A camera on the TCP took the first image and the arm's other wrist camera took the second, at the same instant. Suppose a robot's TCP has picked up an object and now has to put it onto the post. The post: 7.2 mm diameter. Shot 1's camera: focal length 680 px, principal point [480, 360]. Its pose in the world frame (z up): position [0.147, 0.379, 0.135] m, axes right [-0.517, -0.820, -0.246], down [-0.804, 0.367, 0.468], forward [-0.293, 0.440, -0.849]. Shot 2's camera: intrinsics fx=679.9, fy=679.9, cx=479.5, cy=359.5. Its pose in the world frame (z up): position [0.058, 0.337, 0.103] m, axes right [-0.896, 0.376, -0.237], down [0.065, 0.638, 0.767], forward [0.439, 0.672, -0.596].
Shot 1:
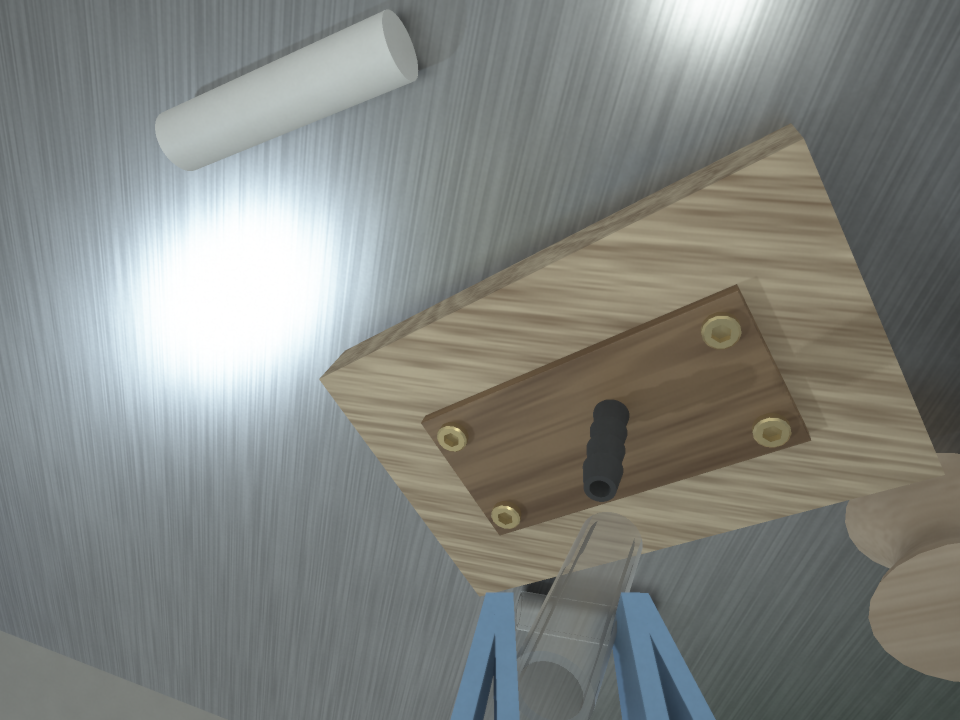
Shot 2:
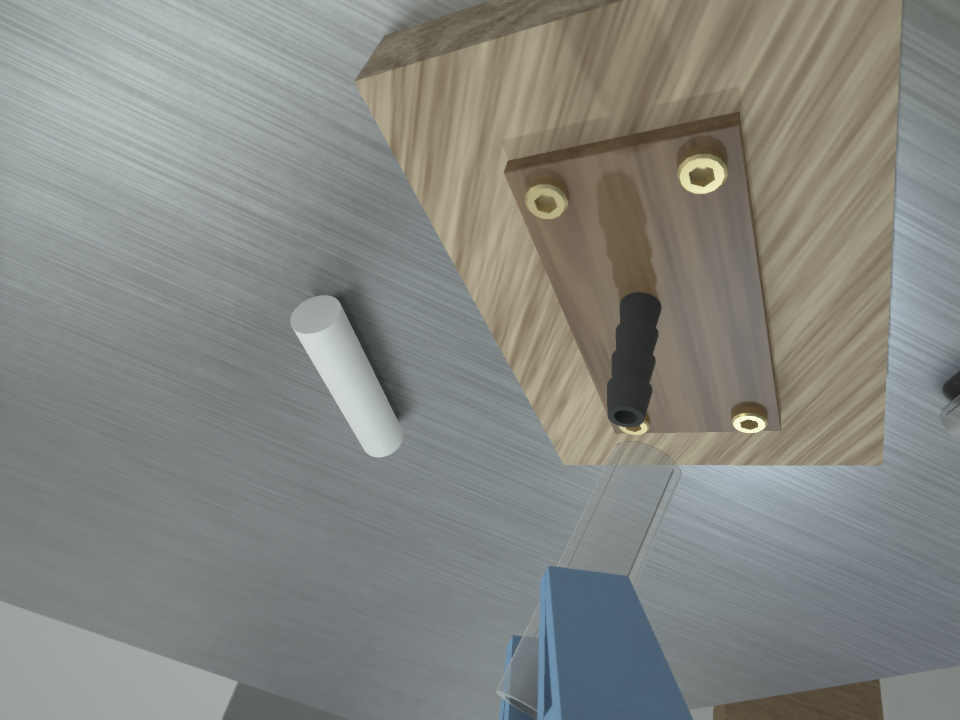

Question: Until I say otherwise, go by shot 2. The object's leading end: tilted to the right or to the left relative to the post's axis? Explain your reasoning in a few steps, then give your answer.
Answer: Leading end at [647, 461]
30 mm back along its center line: [558, 658]
If it were straight, that would be at [624, 679]
The difference has a component of 68.9 px to the left
At about 8.52 px/mm, that's 68.9 / 8.52 = 8.1 mm
Its rear end leans asin(8.1 / 30) = 16° that way, so its leading end points to the right
So: Right

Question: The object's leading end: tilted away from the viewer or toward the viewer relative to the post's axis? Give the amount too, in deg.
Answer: Toward, 3 degrees

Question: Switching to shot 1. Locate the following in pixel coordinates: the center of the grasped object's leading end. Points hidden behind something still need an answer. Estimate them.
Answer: [611, 540]

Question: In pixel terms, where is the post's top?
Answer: [599, 488]

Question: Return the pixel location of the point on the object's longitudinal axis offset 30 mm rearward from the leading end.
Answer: [565, 653]

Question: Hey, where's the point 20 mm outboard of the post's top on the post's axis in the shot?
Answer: [586, 574]

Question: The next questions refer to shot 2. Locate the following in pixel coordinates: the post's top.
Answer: [625, 417]

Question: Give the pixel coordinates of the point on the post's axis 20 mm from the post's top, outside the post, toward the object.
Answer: [609, 536]

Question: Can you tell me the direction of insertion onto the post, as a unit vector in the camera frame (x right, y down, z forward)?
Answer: [0.24, -0.77, 0.60]

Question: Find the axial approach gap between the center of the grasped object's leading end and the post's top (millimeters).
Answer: 8.4 mm

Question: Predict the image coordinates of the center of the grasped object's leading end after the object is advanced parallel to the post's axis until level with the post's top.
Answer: [652, 413]

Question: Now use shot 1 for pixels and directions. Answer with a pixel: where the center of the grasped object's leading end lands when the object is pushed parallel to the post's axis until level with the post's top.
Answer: [615, 506]
